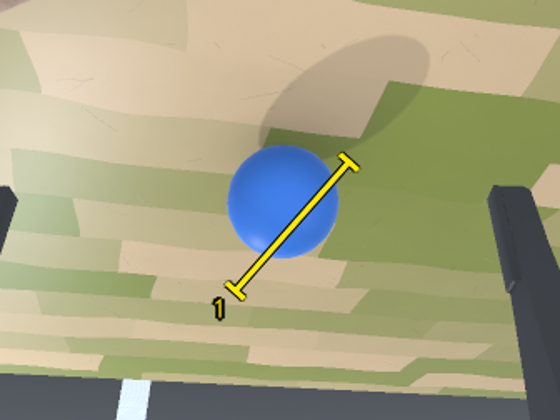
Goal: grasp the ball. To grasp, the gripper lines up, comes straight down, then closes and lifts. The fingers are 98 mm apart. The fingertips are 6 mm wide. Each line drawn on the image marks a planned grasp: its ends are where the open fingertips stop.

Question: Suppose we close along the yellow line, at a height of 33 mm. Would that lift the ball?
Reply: No
